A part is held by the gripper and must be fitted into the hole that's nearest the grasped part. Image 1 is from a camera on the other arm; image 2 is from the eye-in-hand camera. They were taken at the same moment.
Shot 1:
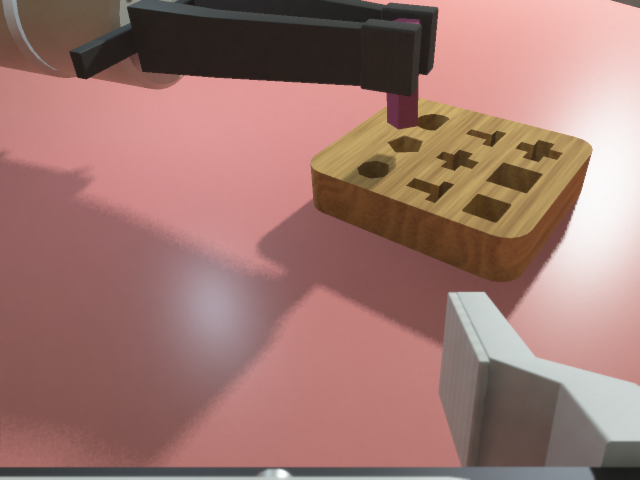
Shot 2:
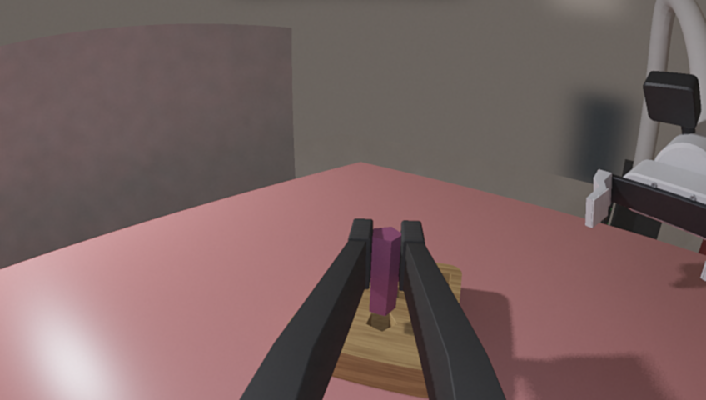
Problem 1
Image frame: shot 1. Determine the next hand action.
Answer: Roll the part 12.7 degrees clockwise, as seen from its rear end. Shift the part 0.0012 m right and 0.0009 m towards the camera. Then guide it straight in.
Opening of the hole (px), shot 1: (405, 144)
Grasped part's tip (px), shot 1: (403, 122)
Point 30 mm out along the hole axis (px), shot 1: (408, 81)
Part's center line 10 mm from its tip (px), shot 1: (404, 101)
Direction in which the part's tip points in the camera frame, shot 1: [0.09, 0.78, 0.62]
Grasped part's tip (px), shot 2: (381, 306)
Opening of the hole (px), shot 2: (381, 320)
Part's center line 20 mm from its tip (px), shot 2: (383, 275)
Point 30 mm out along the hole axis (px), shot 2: (384, 274)
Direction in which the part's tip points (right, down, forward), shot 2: [-0.01, 0.93, 0.37]
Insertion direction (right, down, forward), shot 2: [0.00, 0.94, 0.35]
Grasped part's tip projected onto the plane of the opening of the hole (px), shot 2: (380, 322)
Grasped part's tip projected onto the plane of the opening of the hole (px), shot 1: (403, 143)
